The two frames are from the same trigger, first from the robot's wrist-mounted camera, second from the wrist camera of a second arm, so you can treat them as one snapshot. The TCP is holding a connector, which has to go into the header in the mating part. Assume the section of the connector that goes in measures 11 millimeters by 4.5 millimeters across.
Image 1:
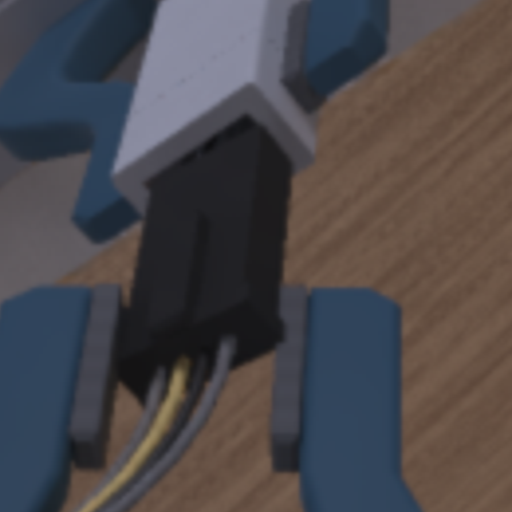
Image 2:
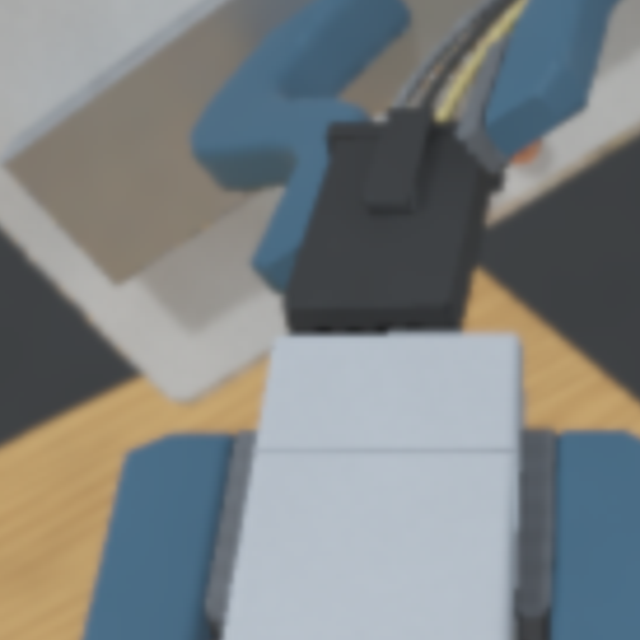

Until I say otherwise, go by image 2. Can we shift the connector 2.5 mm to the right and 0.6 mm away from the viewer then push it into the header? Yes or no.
No. Swing the connector's rear end 4.9 degrees to the left and 4.1 degrees toward the viewer, pivoting on its leading end. Turn it 3.8 degrees anticlockwise, as seen from its rear end. Then make that move, and push it straight in.
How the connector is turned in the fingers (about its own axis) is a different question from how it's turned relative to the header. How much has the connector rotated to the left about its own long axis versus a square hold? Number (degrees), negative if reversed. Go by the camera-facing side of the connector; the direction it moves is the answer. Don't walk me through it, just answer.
-31.8
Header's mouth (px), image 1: x=212, y=169
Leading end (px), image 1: x=222, y=170
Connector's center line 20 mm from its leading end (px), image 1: x=198, y=331
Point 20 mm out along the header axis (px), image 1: x=188, y=300
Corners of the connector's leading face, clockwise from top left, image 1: x=151, y=180, x=262, y=120, x=293, y=160, x=184, y=218
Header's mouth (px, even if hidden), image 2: x=402, y=389
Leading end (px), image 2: x=369, y=332
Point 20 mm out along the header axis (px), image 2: x=422, y=197
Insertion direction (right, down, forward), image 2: [0.00, 0.75, -0.67]
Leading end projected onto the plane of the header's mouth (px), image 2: x=363, y=376
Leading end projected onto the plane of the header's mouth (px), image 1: x=226, y=145
